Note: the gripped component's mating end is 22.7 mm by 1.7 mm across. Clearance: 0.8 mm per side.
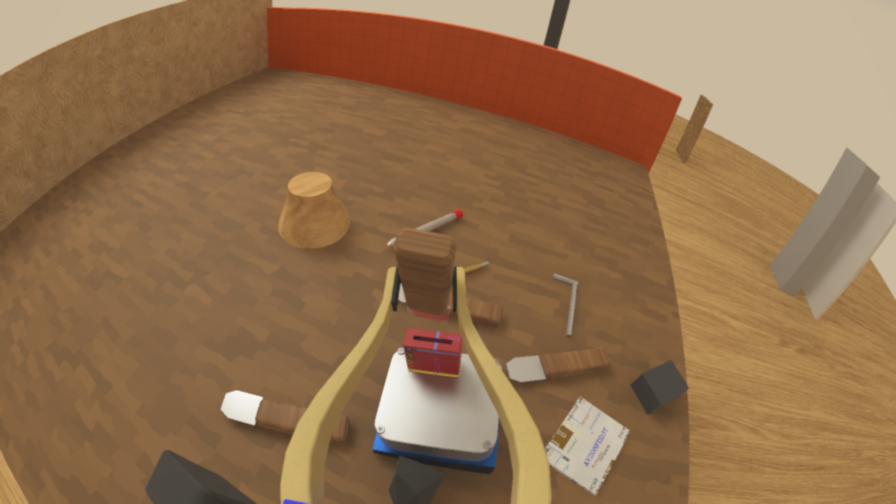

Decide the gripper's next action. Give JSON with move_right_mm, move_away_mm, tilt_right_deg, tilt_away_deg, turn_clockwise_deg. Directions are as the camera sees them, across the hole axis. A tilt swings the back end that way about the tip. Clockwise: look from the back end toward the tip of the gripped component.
{"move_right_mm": 1.5, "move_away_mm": -3.0, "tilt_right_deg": -1, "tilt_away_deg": 23, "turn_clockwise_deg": -2}
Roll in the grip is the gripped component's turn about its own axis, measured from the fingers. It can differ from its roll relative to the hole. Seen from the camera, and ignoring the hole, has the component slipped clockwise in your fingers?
Yes
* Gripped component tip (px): (428, 318)
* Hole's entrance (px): (432, 339)
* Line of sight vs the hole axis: 34°
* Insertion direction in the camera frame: [0.00, 0.76, 0.66]
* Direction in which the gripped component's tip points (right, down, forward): [-0.05, 0.44, 0.90]
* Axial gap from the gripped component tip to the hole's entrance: 18.3 mm
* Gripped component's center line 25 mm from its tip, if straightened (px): (425, 289)
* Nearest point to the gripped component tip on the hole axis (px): (431, 322)
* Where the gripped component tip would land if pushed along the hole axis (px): (429, 336)
